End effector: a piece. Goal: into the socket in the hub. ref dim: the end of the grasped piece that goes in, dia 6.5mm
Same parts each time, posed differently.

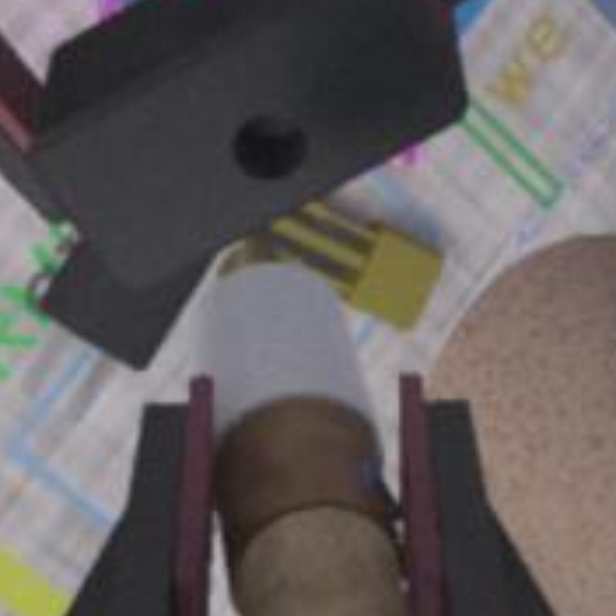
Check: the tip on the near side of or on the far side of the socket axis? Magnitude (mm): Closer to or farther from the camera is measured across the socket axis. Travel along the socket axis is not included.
Near side, 1.2 mm
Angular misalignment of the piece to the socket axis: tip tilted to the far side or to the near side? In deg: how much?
Far side, 1°
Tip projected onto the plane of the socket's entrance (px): (258, 137)
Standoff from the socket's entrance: 22.7 mm

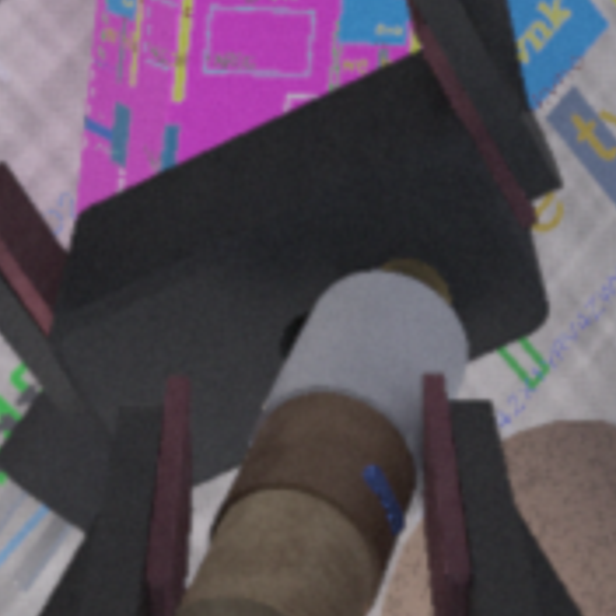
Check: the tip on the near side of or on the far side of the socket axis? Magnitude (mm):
Near side, 5.0 mm
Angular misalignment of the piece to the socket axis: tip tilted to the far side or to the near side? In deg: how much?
Far side, 1°
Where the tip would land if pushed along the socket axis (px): (409, 287)
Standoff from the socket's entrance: 1.0 mm

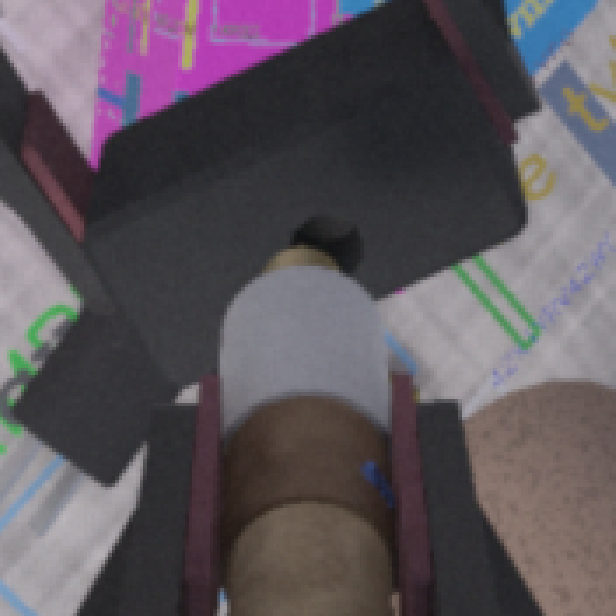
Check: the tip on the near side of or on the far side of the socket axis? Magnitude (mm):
Near side, 8.0 mm
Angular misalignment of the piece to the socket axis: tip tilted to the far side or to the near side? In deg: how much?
Near side, 2°
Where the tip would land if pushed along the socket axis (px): (300, 170)
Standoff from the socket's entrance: 19.9 mm

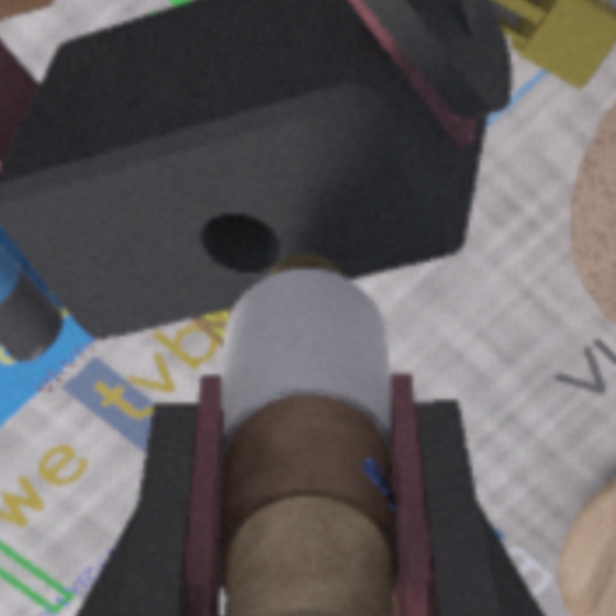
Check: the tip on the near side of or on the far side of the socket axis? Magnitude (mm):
Near side, 1.3 mm
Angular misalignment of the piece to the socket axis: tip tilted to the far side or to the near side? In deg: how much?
Far side, 20°
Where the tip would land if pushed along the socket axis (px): (314, 255)
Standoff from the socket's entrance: 3.6 mm

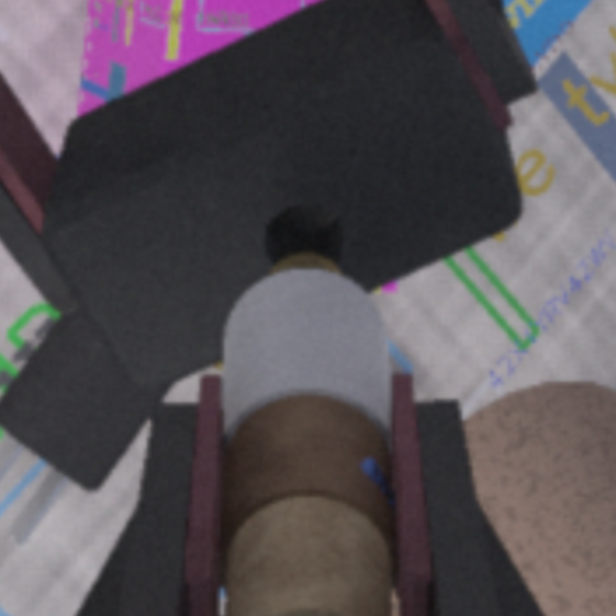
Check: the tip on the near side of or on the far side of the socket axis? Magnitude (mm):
0.0 mm
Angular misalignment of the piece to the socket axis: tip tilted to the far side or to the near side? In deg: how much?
0°
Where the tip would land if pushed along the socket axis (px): (304, 242)
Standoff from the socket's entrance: 7.6 mm

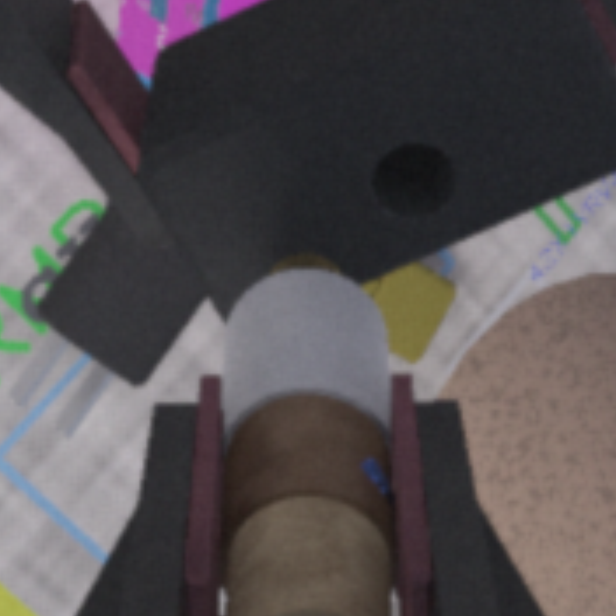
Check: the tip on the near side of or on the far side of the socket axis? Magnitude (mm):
Far side, 7.5 mm
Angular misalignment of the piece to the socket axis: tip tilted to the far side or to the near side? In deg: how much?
Far side, 4°
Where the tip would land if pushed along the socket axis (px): (305, 268)
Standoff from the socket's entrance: 2.9 mm

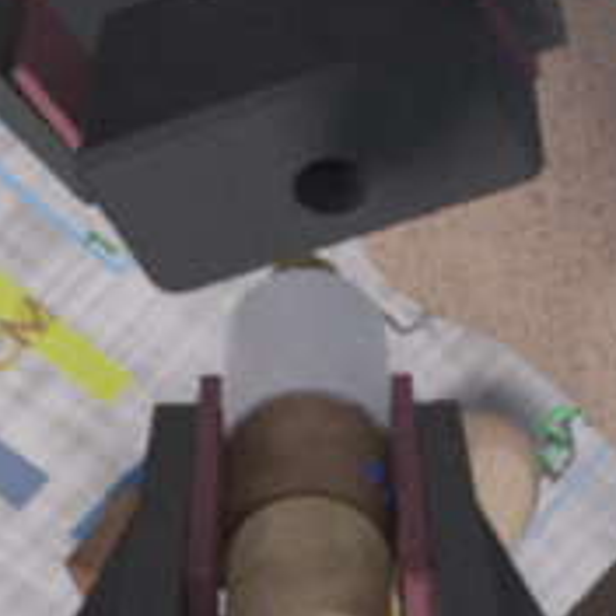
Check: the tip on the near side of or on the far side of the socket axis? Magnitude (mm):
Near side, 2.5 mm
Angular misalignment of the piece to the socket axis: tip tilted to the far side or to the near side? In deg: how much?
Far side, 17°
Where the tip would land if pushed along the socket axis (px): (307, 166)
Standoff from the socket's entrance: 14.2 mm

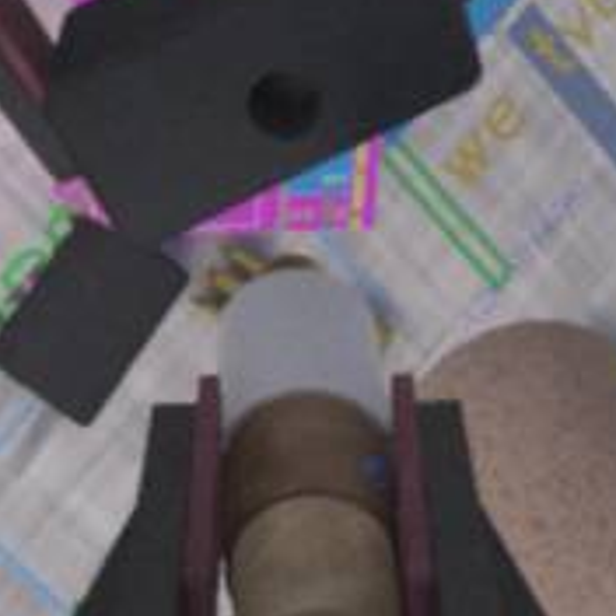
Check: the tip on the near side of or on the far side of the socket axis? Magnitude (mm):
Far side, 4.4 mm
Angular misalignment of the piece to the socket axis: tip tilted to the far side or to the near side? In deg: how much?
0°
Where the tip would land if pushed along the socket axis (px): (287, 149)
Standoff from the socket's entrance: 25.7 mm
